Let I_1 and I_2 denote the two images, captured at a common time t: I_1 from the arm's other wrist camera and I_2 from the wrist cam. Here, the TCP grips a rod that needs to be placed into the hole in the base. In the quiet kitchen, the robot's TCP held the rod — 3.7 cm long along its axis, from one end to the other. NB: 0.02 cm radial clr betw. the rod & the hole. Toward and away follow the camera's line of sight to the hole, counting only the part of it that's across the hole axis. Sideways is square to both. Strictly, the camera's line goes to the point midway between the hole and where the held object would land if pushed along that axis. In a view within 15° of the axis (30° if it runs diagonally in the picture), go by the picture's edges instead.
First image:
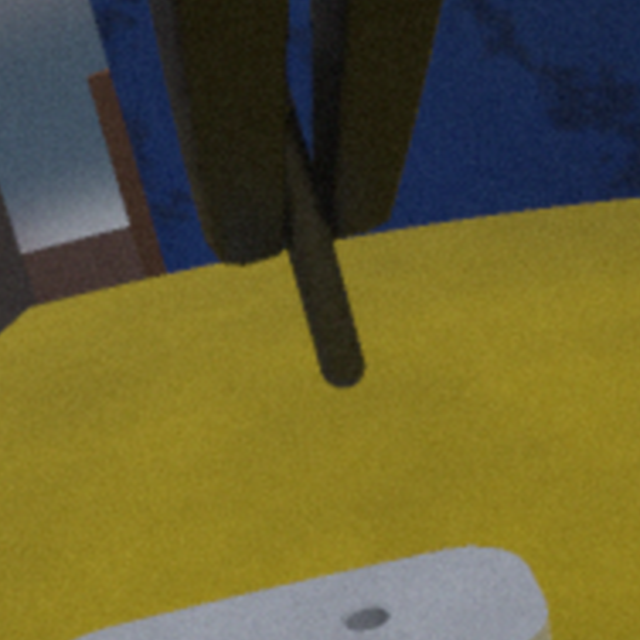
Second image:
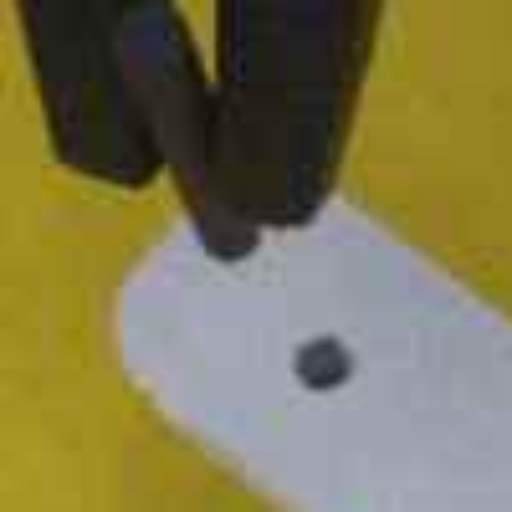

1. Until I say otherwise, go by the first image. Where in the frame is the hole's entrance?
[366, 616]

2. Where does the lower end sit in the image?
[348, 386]

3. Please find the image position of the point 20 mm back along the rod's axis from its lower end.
[300, 212]

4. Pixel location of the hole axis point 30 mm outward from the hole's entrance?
[311, 379]

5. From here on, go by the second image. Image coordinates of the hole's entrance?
[322, 362]

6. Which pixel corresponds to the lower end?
[233, 243]

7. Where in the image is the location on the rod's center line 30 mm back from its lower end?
[168, 82]

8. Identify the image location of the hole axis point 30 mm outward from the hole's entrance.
[276, 245]

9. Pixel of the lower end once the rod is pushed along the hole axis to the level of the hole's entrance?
[282, 351]

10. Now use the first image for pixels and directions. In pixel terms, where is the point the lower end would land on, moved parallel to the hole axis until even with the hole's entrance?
[395, 603]

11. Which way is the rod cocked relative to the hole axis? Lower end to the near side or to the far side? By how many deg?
0°

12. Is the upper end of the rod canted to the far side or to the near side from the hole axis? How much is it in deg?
0°

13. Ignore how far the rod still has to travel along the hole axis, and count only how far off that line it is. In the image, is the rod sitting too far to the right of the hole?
Yes

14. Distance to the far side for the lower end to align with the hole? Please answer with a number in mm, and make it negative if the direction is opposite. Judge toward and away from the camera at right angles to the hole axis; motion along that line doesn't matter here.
-1

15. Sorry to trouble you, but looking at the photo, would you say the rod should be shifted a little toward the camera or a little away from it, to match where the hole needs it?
toward

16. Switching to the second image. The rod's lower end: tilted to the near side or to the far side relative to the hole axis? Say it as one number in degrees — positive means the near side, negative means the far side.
-2
